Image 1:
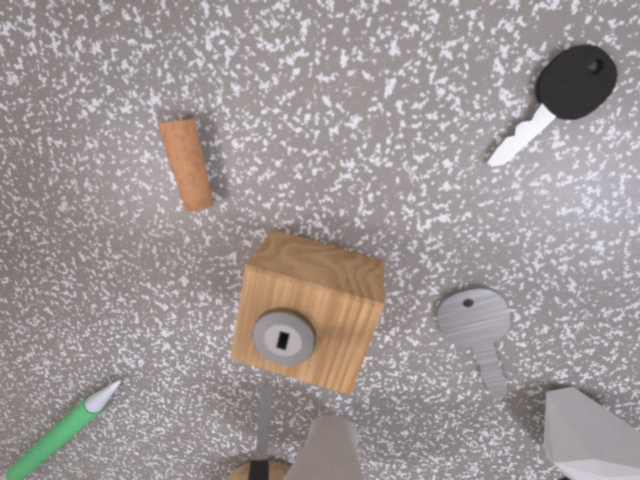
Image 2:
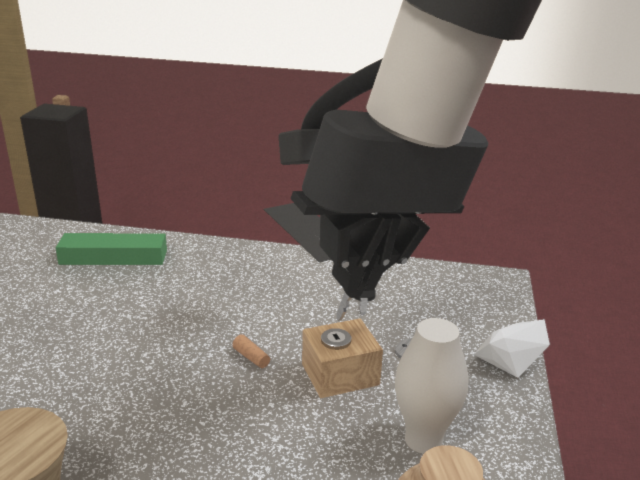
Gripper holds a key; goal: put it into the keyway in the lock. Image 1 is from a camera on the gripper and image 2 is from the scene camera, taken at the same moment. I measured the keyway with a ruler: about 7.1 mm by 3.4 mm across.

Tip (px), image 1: (267, 386)
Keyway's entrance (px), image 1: (282, 340)
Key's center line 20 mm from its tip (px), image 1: (261, 458)
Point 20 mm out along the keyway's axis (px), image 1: (265, 387)
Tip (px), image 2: (339, 319)
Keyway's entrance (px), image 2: (336, 336)
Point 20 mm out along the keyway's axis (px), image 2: (337, 312)
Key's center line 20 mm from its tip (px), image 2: (348, 296)
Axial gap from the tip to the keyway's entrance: 1.64 cm
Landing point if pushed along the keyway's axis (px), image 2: (338, 339)
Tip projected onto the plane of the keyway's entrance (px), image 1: (281, 348)
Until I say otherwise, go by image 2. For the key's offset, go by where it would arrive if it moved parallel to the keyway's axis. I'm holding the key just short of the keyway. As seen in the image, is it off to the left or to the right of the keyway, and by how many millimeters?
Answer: To the right, 1.4 mm
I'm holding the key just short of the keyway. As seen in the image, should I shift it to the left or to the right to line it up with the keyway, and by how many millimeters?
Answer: To the left, 1.4 mm
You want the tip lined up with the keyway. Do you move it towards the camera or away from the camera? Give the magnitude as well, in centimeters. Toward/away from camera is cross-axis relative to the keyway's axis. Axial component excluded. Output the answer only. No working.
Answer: Away, 0.31 cm
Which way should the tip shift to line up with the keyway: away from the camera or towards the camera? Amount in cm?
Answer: Away, 0.31 cm
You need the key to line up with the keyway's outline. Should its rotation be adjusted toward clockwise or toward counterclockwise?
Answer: It should be adjusted toward clockwise.
